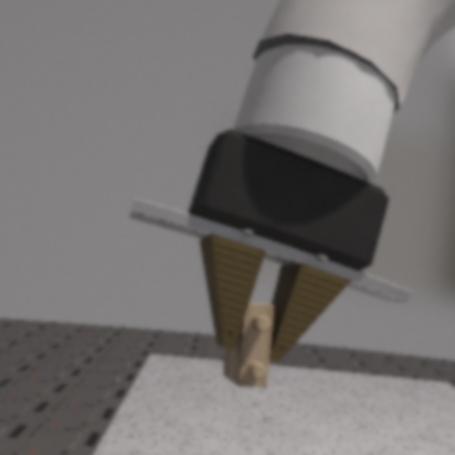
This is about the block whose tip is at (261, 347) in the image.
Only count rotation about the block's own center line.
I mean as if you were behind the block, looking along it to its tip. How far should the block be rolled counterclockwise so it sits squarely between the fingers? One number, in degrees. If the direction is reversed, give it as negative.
12
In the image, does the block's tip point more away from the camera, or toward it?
toward
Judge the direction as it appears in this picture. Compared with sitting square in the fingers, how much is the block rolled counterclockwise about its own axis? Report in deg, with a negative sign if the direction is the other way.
12
